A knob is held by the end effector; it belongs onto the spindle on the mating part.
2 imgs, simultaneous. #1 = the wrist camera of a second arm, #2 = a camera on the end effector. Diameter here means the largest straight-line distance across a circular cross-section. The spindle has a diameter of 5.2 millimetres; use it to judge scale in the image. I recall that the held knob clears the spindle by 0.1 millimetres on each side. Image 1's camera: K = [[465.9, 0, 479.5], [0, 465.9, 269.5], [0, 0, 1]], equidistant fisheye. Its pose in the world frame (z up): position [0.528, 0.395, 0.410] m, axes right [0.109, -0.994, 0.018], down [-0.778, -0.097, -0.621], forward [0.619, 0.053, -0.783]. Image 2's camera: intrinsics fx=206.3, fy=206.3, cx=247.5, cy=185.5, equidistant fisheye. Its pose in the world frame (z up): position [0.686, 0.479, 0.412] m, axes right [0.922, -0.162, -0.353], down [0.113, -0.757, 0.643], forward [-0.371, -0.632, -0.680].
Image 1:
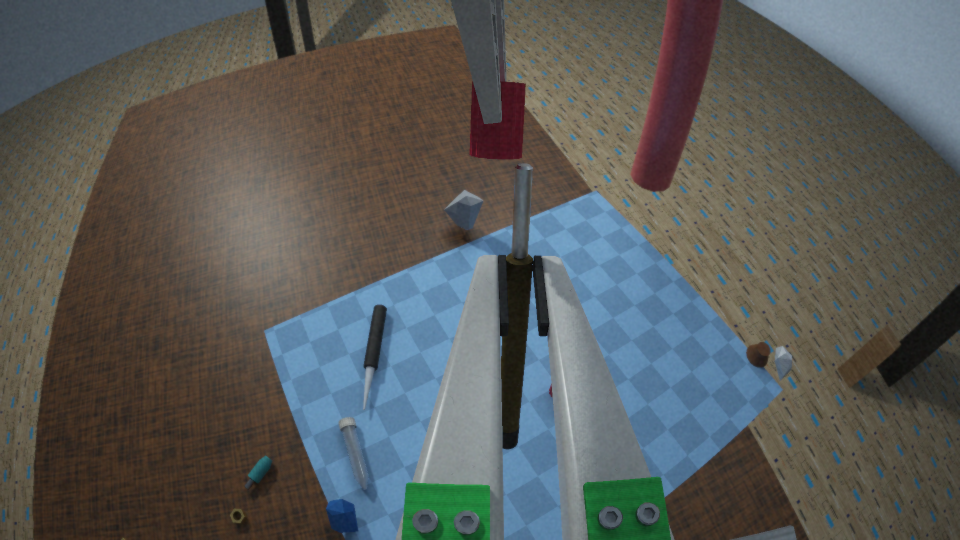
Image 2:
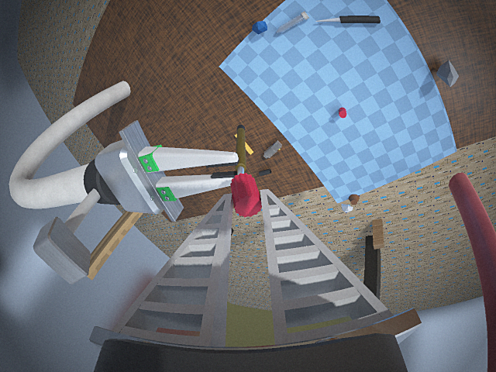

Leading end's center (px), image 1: (495, 156)
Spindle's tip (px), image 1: (524, 164)
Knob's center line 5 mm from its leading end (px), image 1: (496, 139)
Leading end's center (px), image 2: (242, 183)
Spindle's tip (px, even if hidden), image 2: (240, 193)
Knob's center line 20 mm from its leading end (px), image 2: (248, 204)
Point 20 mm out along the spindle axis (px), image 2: (240, 215)
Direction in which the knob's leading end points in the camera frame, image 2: [-0.16, -0.58, 0.80]
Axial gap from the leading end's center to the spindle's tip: 0.0015 m
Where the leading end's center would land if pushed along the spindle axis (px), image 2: (242, 182)
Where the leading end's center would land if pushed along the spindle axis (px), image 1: (495, 161)

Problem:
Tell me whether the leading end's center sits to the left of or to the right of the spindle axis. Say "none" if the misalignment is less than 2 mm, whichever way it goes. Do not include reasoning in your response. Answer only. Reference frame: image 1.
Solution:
Left

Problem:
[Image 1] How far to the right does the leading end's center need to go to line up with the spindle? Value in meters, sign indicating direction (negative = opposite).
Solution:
0.0083

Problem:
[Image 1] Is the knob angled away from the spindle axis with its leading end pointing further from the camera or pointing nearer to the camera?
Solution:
Nearer

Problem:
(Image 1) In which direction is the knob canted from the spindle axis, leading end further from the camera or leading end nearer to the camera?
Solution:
Nearer

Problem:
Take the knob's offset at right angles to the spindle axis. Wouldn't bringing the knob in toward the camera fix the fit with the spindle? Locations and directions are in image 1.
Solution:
Yes

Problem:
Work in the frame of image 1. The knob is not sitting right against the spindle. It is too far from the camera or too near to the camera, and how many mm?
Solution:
Too far from the camera, by 3.2 mm.
